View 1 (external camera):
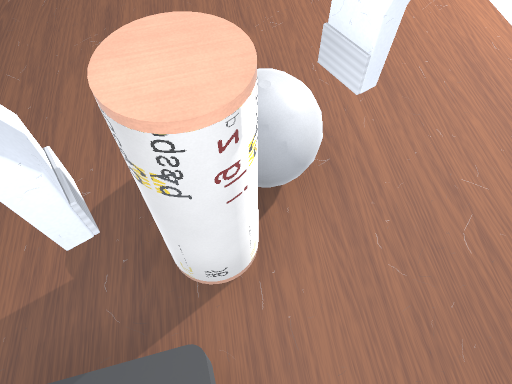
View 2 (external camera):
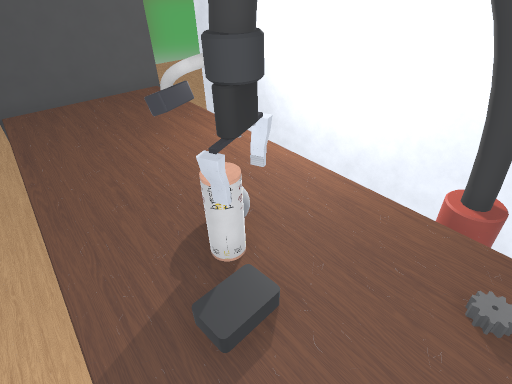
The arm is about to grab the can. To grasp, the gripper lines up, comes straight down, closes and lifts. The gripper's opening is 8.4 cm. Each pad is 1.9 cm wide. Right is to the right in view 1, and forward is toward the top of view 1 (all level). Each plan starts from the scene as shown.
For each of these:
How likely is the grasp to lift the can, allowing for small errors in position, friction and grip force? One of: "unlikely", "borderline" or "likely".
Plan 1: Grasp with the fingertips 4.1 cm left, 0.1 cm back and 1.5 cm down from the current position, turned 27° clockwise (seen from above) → unlikely
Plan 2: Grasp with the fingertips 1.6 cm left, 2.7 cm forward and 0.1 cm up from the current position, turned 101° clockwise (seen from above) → likely
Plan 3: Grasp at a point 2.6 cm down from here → unlikely
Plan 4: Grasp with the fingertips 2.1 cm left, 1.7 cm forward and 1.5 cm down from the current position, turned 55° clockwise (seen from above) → likely
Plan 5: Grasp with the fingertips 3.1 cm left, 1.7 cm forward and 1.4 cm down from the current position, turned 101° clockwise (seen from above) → likely
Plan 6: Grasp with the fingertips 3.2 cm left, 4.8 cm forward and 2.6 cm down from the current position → unlikely
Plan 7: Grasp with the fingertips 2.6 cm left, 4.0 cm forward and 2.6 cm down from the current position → likely
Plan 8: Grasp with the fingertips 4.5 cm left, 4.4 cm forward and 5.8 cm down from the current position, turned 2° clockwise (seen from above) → unlikely
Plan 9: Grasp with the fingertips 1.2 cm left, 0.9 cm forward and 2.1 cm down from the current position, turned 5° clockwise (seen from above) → likely
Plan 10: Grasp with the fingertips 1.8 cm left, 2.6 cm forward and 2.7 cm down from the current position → likely
